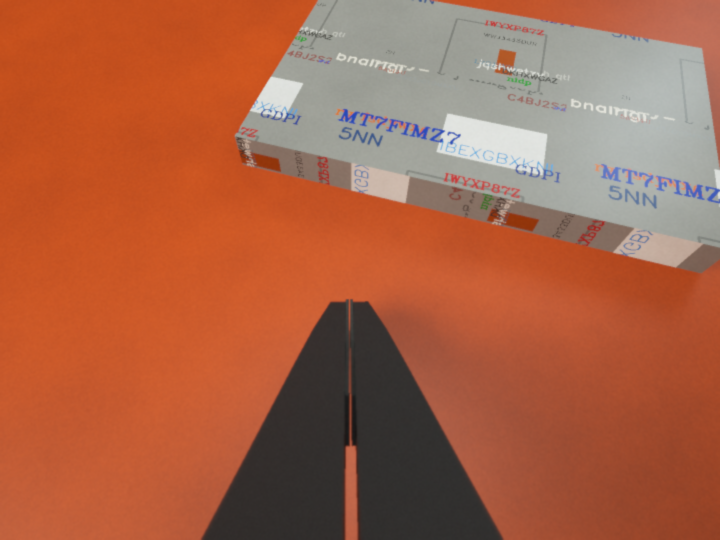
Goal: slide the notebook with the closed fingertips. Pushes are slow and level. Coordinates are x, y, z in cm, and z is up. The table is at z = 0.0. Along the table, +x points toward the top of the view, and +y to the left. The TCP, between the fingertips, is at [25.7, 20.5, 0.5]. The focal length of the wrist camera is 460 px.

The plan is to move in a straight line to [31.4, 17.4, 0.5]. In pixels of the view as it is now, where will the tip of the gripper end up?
[454, 148]

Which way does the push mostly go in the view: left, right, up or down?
up

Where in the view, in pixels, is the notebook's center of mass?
[483, 103]

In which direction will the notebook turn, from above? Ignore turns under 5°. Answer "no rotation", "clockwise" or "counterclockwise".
no rotation

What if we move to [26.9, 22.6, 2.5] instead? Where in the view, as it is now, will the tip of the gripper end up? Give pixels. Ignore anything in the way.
[253, 227]
